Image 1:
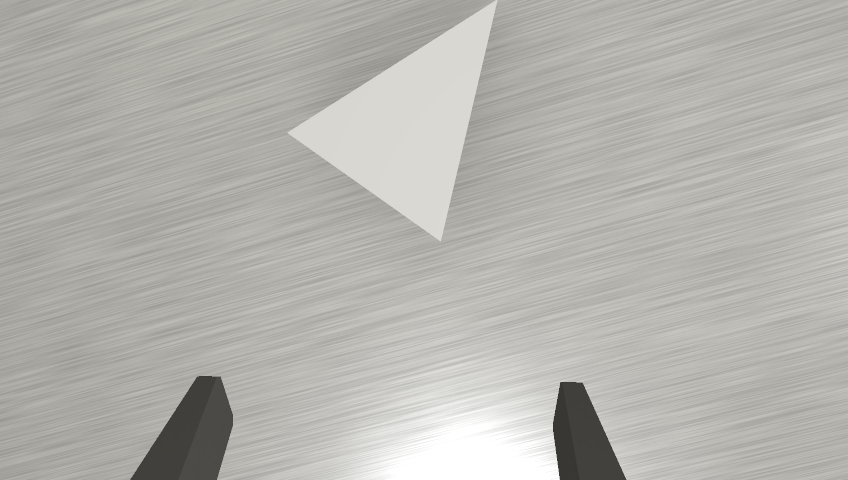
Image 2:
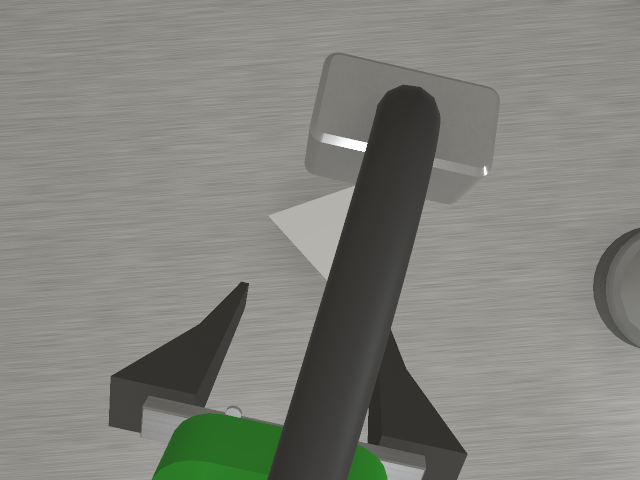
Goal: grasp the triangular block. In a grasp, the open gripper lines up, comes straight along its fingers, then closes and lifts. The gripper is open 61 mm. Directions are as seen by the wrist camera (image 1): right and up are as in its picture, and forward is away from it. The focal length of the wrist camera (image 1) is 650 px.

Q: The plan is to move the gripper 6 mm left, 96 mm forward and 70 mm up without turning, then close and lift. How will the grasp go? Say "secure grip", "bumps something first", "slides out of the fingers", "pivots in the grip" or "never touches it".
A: secure grip

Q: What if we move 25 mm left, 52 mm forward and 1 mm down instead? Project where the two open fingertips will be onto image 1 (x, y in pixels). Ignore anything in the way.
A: [192, 352] and [420, 355]

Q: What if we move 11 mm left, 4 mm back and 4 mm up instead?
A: [159, 377] and [497, 383]

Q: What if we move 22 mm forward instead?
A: [257, 372] and [536, 377]

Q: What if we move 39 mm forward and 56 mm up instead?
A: [275, 132] and [523, 133]

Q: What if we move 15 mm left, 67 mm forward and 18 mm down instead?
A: [244, 401] and [455, 405]

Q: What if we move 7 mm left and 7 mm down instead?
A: [189, 435] and [517, 442]
